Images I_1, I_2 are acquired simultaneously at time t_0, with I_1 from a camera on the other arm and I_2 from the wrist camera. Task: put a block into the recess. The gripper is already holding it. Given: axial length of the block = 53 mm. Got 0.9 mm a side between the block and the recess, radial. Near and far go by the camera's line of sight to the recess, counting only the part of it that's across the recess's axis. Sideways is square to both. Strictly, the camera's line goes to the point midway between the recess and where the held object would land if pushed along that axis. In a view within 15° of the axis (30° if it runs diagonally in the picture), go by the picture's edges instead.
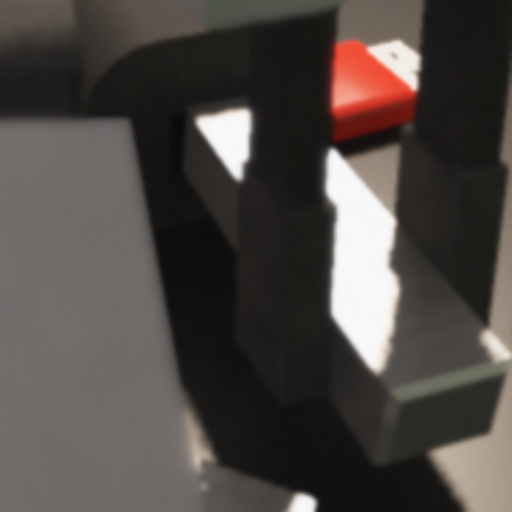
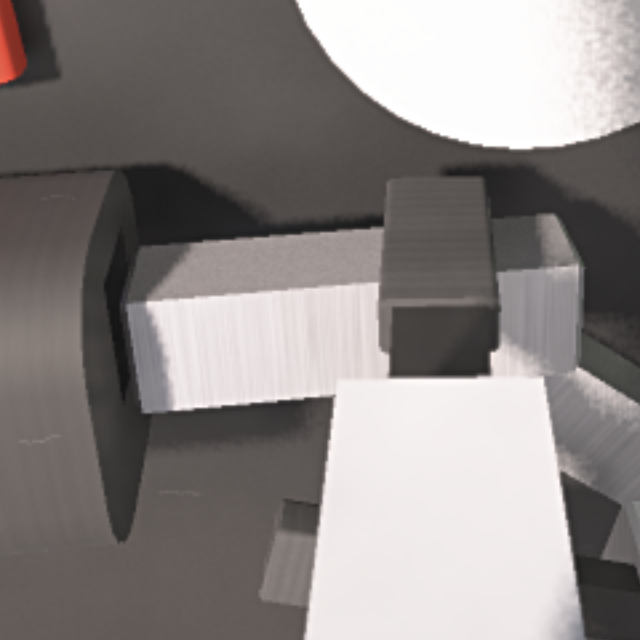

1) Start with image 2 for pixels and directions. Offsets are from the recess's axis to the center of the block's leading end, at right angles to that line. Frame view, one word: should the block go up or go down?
up

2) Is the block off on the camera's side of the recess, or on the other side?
the camera's side

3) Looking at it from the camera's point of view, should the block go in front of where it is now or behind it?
behind

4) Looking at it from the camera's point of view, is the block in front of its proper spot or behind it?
front
